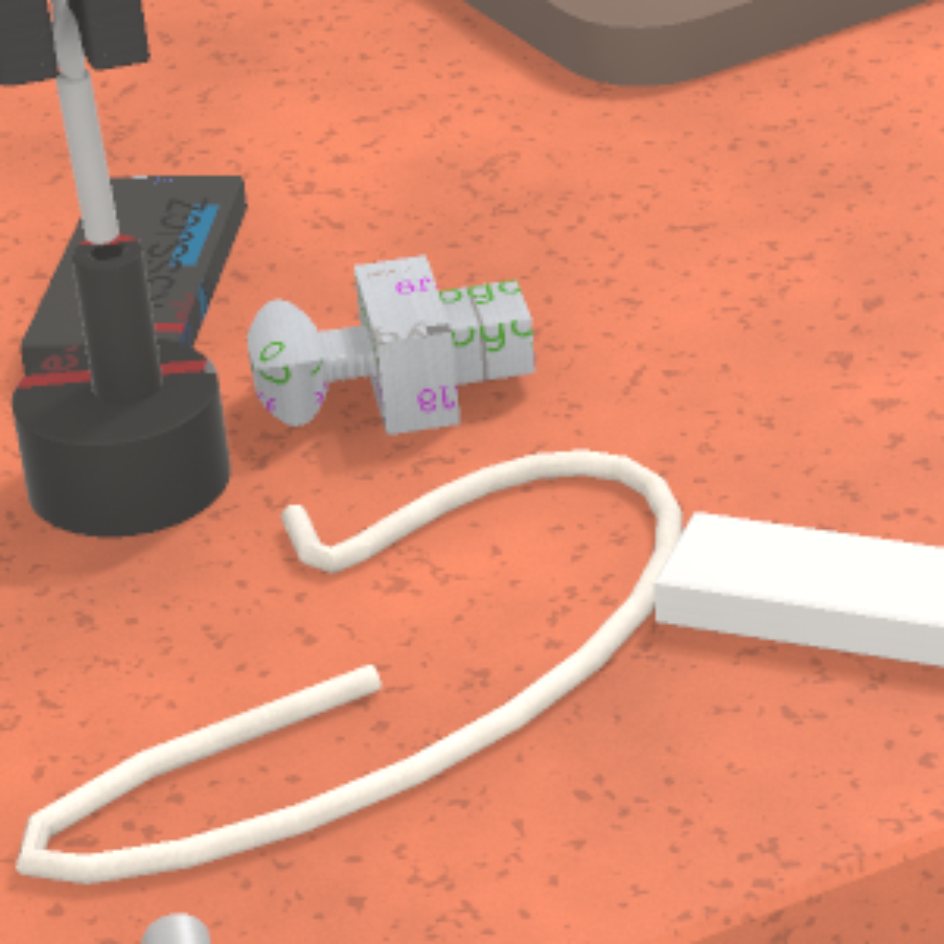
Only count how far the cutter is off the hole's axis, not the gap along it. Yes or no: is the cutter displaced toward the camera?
Yes
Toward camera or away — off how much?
20.3 mm toward the camera.
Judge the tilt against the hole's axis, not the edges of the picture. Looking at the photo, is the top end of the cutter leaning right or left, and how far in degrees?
Left, 2°
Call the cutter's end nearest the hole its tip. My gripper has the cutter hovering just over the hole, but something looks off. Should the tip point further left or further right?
Further left.
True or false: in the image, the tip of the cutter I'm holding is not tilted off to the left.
True
